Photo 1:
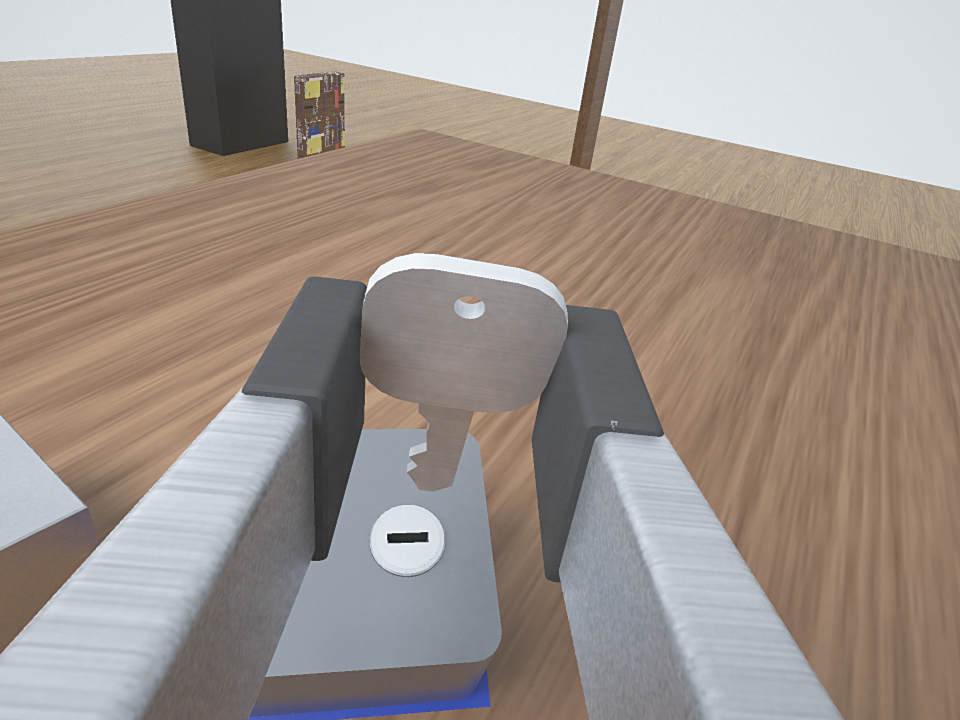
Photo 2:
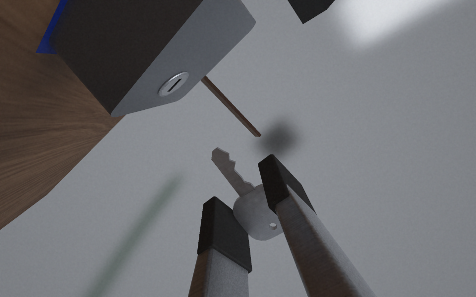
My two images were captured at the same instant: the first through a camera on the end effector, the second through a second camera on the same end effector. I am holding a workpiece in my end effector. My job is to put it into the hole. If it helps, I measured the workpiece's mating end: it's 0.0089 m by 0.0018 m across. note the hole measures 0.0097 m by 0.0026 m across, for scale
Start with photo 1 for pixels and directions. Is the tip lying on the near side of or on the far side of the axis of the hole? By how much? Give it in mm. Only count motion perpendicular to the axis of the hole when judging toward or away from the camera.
Near side, 6 mm

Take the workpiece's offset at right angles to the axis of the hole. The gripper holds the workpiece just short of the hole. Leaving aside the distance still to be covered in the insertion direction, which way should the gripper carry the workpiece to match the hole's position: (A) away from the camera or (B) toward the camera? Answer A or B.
A

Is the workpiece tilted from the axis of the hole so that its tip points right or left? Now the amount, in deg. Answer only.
Left, 2°

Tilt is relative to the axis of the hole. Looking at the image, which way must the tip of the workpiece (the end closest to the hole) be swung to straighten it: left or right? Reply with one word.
right

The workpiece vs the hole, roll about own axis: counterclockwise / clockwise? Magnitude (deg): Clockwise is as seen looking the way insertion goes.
Clockwise, 9°

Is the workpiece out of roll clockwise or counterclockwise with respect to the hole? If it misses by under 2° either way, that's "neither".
Clockwise

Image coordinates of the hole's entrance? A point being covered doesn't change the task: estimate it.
[408, 537]

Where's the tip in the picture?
[426, 486]

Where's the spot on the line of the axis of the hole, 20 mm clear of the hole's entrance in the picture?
[413, 497]

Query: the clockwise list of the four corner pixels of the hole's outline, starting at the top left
[387, 533], [428, 532], [428, 542], [387, 543]

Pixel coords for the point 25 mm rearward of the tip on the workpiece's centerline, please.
[444, 407]

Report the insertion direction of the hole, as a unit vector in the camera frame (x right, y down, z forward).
[-0.14, 0.64, 0.75]

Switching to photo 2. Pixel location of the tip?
[215, 149]

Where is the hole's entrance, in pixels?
[174, 85]

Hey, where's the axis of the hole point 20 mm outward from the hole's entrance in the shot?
[200, 117]

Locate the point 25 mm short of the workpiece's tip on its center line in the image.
[245, 189]

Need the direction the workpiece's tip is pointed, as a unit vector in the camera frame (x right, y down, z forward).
[-0.59, -0.80, -0.13]

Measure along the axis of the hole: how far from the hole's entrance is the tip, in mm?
36 mm

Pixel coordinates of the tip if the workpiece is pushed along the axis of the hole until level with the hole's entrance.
[165, 87]

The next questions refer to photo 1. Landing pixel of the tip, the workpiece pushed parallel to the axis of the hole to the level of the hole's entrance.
[413, 564]
